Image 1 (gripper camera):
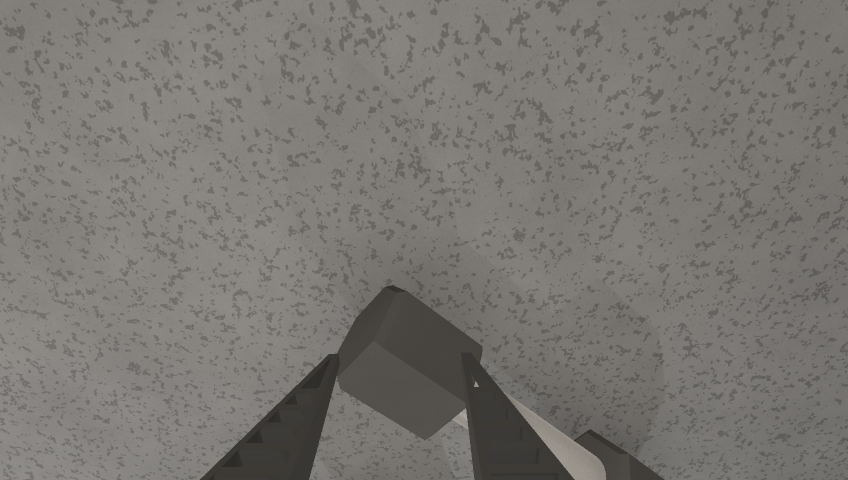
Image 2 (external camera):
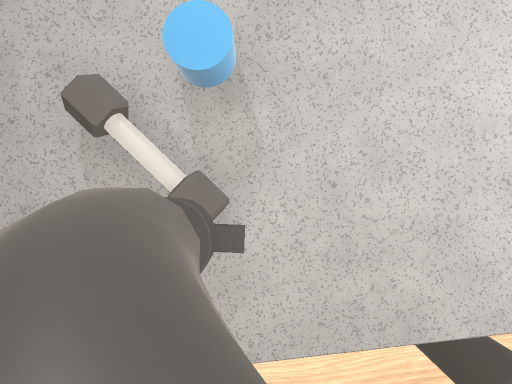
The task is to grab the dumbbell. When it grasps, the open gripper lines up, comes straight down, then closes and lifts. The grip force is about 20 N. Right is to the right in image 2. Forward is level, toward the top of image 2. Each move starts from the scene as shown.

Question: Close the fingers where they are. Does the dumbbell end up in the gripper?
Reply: No

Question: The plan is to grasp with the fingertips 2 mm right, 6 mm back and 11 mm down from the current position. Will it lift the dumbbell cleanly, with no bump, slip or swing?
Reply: No

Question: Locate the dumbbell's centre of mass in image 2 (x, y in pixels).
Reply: (147, 154)

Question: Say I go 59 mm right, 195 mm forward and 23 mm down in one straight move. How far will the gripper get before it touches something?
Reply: About 28 mm

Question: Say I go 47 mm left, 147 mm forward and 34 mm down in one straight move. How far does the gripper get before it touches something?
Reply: About 15 mm
